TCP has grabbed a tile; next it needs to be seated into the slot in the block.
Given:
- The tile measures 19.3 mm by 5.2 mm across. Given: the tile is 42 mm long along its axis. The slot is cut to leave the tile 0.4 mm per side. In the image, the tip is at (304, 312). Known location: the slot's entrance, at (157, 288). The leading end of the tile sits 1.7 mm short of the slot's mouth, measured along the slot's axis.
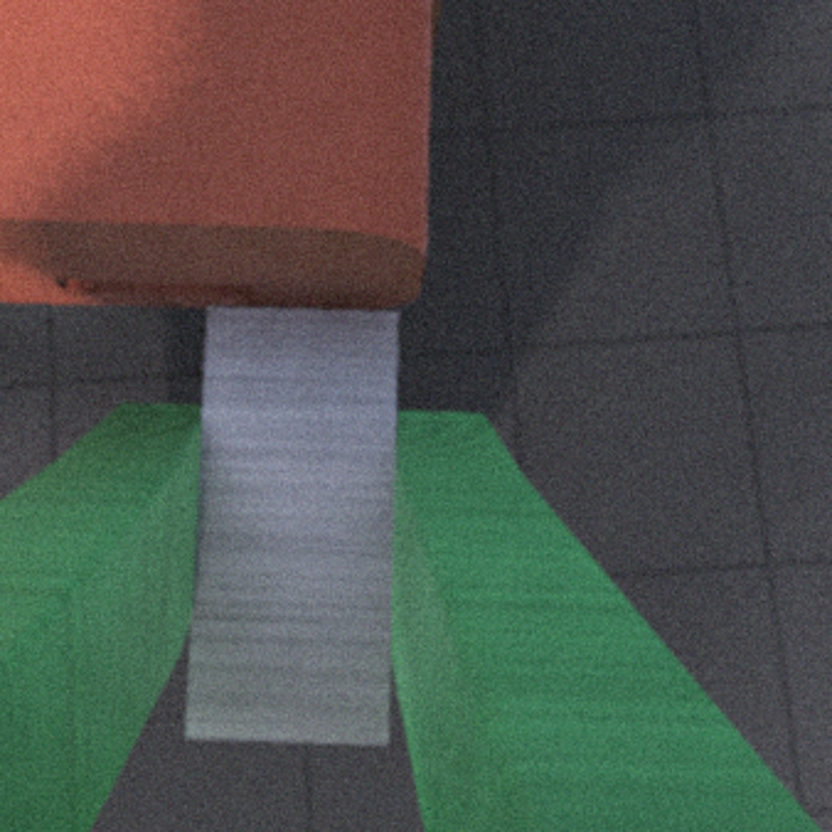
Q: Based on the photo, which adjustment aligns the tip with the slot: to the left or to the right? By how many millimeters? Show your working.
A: Tip at (304, 312), slot at (157, 288)
Gap along the axis ≈ 1.7 mm
Pushed straight in, it lands at (304, 295)
Its miss has a component of 148.0 px to the right
Scale that way ≈ 9.74 px/mm
Offset = 148.0 / 9.74 = 15.2 mm
=> Left, 15.2 mm

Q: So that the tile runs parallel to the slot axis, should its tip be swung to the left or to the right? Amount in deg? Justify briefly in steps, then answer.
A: Tip at (304, 312)
30 mm back along its center line: (293, 609)
If it were straight, that would be at (292, 609)
The difference has a component of 0.5 px to the right
At about 10.1 px/mm, that's 0.5 / 10.1 = 0.0 mm
Its back end leans asin(0.0 / 30) = 0° that way
=> 0 degrees

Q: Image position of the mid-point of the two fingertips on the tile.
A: (300, 494)

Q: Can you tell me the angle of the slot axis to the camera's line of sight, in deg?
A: 78 degrees

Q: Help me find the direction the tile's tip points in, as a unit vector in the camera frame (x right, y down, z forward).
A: [0.03, -0.98, 0.19]

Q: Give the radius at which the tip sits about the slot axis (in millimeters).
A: 15.2 mm

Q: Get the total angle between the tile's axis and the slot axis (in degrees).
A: 0 degrees
